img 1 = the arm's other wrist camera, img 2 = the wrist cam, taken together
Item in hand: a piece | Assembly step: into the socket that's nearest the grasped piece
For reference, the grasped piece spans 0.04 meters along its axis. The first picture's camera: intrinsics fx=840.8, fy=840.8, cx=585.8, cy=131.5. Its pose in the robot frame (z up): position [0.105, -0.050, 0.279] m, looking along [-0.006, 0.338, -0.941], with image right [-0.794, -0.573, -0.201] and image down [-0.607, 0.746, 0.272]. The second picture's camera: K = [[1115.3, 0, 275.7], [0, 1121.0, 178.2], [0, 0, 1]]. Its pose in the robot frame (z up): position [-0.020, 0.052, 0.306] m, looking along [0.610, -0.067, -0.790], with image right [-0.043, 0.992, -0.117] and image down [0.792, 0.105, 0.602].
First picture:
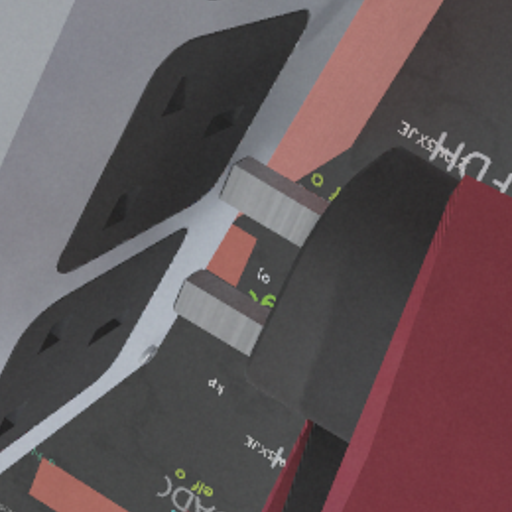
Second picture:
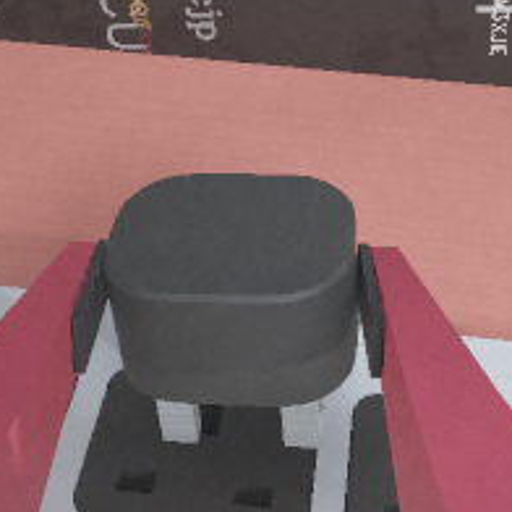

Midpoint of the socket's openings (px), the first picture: (194, 134)
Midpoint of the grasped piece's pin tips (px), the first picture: (243, 209)
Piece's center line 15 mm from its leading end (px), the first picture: (322, 257)
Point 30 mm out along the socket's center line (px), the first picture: (349, 250)
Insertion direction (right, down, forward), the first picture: [-0.80, -0.60, 0.00]
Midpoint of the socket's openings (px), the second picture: (203, 447)
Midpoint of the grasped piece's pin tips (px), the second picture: (249, 398)
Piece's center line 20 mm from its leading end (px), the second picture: (240, 319)
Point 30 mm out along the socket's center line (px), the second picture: (202, 336)
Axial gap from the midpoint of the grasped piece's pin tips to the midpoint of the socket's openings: 11 mm
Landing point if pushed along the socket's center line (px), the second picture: (248, 438)
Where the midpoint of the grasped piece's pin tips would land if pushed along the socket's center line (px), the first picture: (186, 167)
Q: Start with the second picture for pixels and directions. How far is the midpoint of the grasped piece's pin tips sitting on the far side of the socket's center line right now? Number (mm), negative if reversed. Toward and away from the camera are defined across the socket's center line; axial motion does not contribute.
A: 2
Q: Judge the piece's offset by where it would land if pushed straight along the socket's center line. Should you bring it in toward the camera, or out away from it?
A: In toward the camera
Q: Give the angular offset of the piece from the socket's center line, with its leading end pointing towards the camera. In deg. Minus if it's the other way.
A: 2
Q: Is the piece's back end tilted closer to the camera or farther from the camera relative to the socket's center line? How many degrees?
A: 2° farther
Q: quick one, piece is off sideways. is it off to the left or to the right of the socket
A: to the right
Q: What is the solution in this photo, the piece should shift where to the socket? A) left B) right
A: A
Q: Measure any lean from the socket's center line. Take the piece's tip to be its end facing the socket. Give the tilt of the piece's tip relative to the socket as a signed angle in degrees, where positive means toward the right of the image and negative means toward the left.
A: +6°
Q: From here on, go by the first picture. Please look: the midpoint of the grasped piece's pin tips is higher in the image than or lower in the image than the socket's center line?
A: Lower
